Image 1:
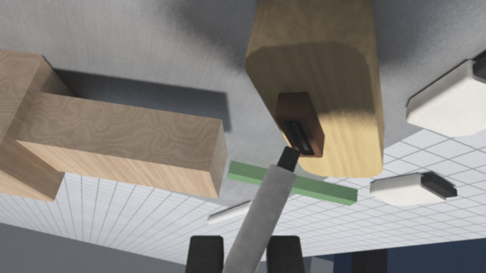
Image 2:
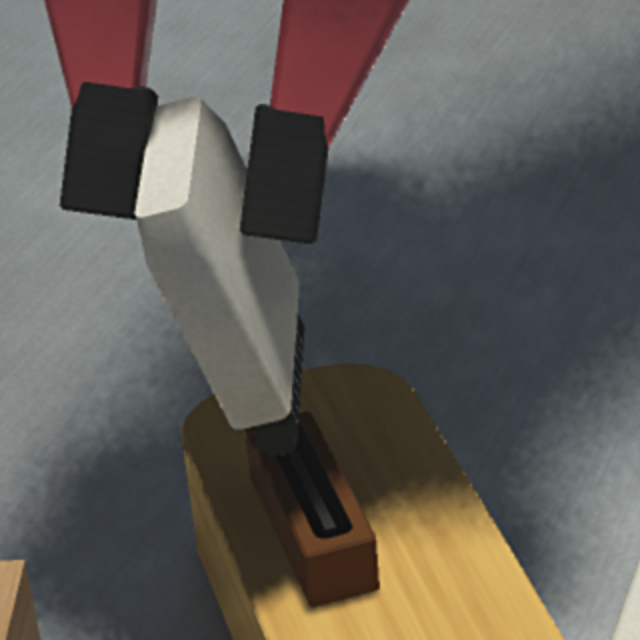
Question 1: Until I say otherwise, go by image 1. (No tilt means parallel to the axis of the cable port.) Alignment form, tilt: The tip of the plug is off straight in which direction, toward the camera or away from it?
The tip is off straight by 6° toward the camera.
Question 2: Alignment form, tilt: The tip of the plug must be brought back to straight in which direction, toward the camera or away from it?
The tip must be brought back 6° away from the camera.
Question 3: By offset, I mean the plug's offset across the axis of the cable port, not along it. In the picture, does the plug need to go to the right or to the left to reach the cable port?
It needs to go to the right.
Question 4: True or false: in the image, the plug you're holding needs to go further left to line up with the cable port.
False
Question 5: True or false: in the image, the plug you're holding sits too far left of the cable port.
True
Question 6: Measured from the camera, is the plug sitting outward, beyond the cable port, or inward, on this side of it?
Inward
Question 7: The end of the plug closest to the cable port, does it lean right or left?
It leans right.
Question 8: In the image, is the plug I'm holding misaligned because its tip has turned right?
Yes
